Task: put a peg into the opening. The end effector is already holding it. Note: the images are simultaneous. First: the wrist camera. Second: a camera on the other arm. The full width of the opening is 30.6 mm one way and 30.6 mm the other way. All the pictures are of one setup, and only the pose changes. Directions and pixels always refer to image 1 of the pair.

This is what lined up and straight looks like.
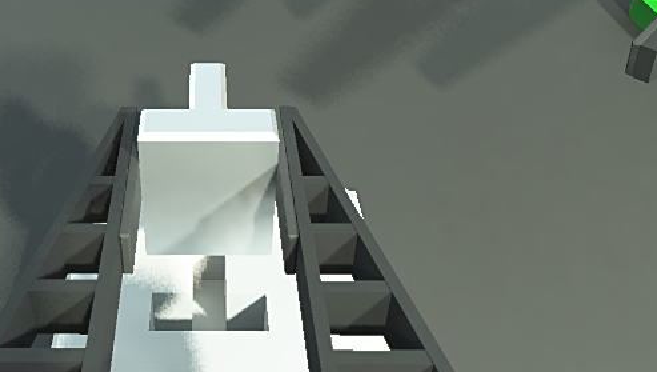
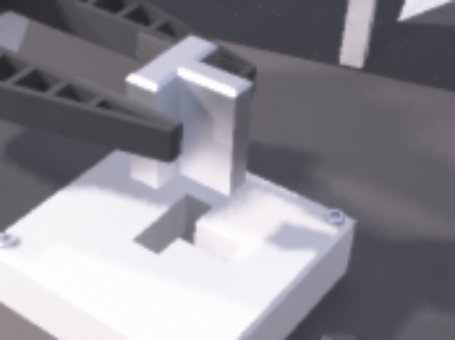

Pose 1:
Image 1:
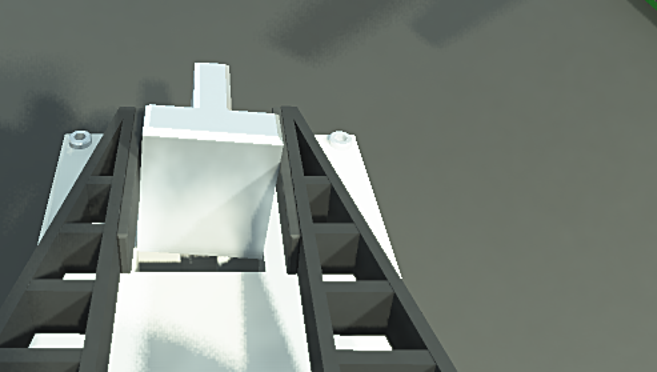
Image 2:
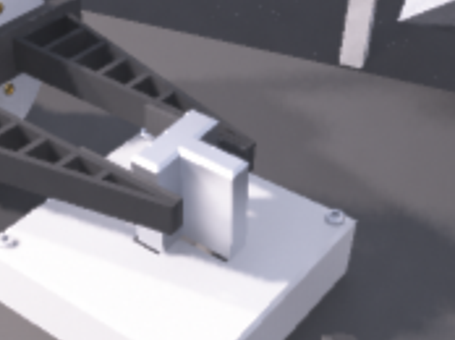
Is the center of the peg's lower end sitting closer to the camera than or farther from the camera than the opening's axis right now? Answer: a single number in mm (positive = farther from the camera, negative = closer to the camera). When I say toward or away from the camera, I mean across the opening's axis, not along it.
2.4
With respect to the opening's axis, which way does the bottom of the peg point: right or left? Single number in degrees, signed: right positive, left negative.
-3.9
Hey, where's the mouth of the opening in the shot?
[199, 223]

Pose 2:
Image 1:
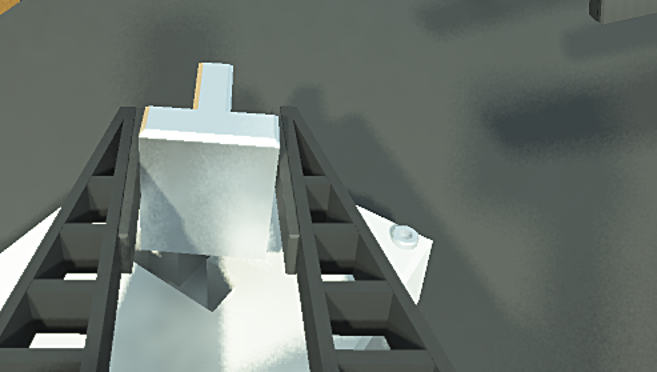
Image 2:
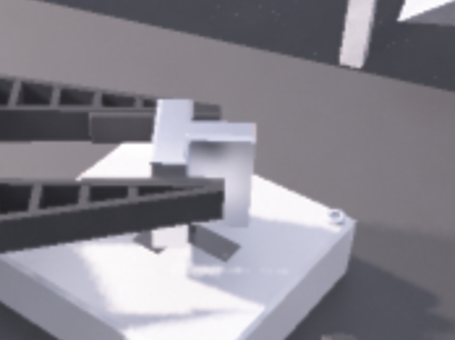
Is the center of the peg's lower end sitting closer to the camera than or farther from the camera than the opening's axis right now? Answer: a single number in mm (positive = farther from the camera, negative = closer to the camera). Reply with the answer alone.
2.0
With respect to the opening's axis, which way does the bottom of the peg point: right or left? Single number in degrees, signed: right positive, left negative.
-2.8
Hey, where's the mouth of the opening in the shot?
[200, 241]

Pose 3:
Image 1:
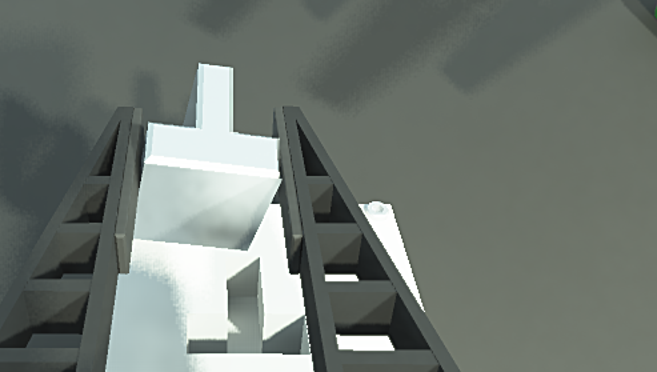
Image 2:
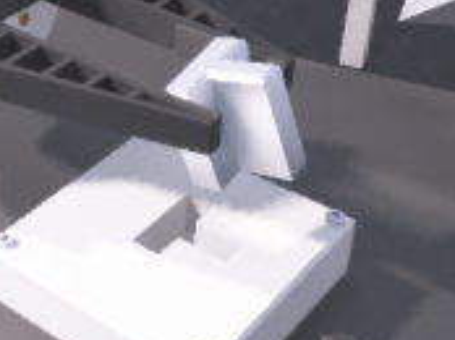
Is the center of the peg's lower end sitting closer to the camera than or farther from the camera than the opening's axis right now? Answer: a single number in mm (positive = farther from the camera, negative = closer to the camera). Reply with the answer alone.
13.1
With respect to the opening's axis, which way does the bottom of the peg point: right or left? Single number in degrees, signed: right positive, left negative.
-10.4
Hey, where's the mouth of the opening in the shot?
[245, 301]

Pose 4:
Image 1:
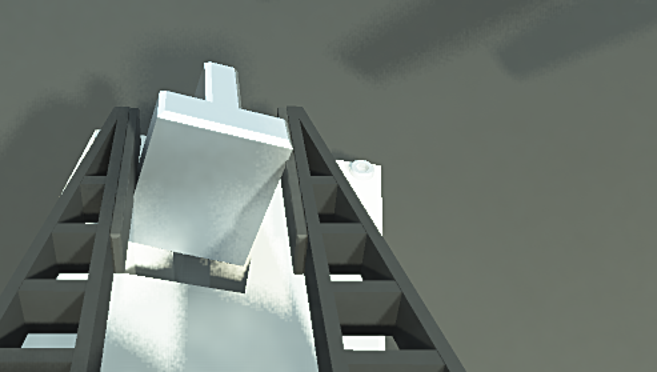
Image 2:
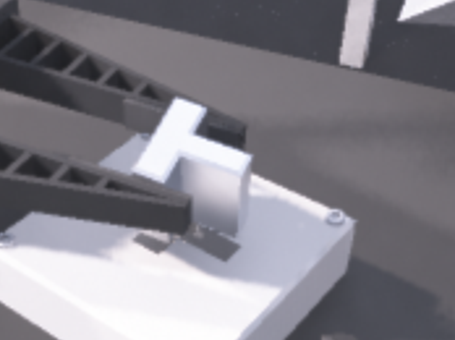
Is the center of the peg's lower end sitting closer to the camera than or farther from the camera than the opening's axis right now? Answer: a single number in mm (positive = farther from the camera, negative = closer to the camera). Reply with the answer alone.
0.4
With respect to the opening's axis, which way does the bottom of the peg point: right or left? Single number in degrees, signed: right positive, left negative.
-16.6
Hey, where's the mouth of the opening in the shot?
[194, 234]

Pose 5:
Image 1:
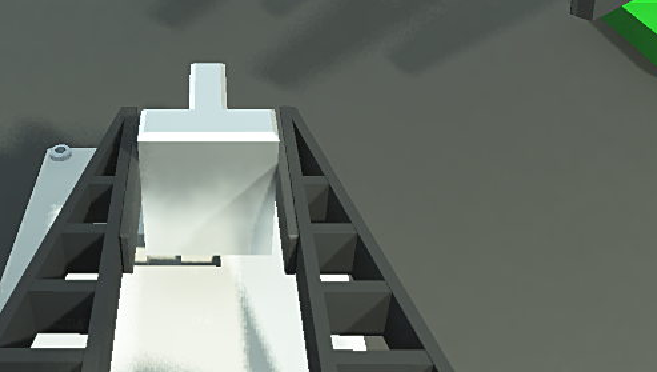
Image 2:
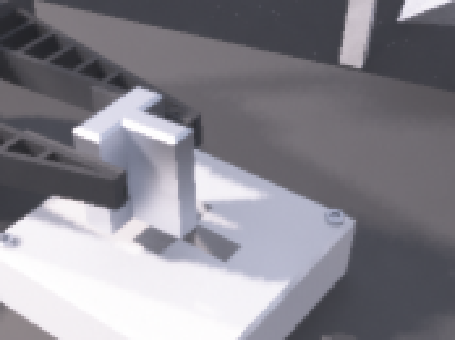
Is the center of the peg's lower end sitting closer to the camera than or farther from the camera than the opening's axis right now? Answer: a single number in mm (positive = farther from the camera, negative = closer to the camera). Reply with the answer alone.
-8.9
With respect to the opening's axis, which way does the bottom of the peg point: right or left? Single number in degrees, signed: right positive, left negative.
0.4
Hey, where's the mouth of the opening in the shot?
[163, 224]
